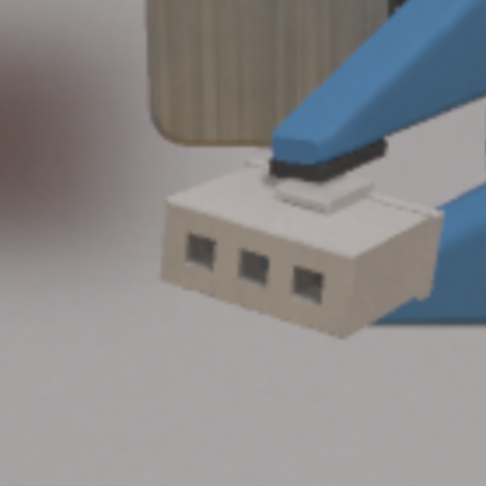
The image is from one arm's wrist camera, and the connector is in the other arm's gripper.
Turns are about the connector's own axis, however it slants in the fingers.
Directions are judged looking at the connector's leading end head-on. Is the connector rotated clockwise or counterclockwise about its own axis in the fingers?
Clockwise
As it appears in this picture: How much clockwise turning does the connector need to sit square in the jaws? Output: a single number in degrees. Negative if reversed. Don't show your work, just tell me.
-8.1
